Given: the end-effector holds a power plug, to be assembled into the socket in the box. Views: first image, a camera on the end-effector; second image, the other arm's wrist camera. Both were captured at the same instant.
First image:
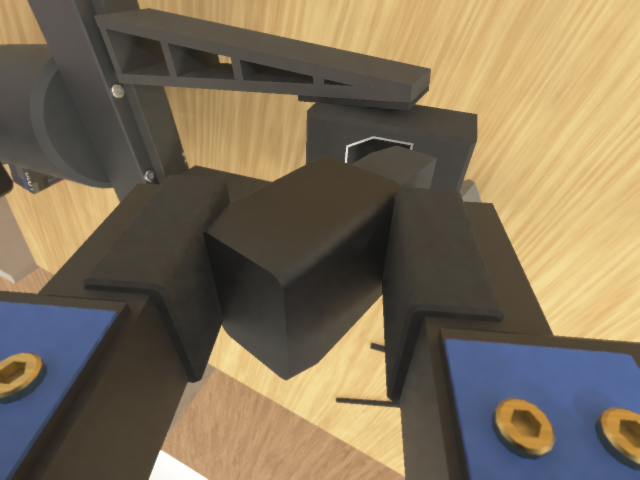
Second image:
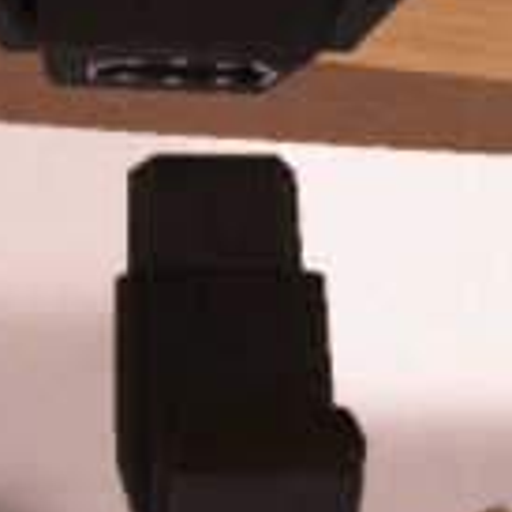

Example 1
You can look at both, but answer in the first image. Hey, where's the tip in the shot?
[395, 195]
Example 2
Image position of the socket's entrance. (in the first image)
[373, 180]
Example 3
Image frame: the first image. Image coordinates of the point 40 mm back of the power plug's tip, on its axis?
[269, 293]
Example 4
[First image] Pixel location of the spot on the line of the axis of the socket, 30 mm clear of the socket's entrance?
[341, 250]
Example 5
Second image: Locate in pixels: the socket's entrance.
[183, 71]
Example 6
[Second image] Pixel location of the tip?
[212, 174]
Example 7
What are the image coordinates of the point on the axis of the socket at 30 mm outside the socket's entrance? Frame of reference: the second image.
[177, 304]
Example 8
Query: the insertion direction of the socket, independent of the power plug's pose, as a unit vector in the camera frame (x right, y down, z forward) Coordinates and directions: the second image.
[0.02, -0.99, 0.14]
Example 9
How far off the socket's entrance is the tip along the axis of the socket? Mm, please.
12.8 mm
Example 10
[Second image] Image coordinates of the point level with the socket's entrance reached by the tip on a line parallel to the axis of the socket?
[214, 80]
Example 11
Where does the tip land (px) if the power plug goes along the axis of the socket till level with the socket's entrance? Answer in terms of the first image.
[404, 169]
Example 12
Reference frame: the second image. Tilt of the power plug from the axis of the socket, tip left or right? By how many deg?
Left, 3 degrees
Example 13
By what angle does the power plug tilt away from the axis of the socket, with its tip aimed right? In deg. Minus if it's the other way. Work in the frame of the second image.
-3
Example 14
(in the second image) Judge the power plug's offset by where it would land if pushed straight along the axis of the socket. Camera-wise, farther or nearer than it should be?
Farther
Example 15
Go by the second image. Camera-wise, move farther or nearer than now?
Nearer
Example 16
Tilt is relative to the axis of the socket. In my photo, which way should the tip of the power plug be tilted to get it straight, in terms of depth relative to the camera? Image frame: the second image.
Toward the camera
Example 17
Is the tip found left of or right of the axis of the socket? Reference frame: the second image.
Right
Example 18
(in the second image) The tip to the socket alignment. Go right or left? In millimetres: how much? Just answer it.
Left, 4.2 mm
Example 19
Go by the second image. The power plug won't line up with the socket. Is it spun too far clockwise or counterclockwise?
It's spun 2° too far counterclockwise.
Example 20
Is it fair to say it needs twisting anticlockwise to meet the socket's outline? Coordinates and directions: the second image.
No
